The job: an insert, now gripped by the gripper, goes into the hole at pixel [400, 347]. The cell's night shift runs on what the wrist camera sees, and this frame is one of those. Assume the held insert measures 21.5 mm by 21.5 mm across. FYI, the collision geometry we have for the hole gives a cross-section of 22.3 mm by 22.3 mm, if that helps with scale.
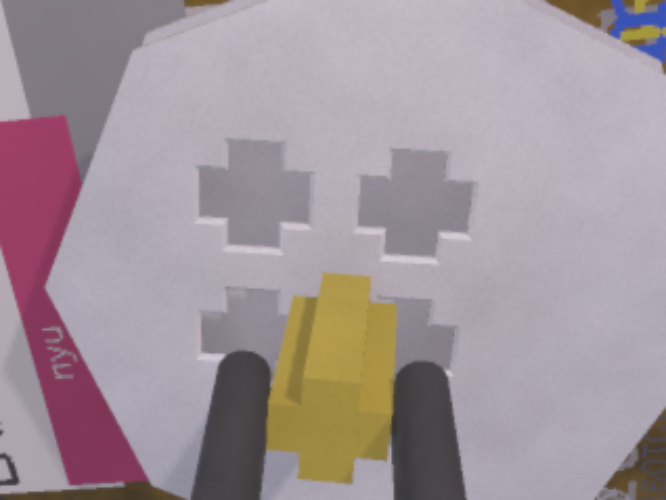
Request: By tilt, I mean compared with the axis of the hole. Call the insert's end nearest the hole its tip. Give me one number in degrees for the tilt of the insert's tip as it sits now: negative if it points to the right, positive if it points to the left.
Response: -2°
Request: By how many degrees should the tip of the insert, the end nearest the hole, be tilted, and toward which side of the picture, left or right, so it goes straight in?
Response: 2° to the left
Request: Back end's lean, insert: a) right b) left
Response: b
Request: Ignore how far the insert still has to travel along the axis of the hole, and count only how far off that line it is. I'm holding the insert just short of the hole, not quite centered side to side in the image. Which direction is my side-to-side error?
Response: Leftward.
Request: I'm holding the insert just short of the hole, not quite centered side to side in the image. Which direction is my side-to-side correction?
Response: Rightward.
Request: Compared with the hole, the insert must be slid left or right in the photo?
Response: Right
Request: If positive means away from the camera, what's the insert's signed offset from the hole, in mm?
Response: -9 mm
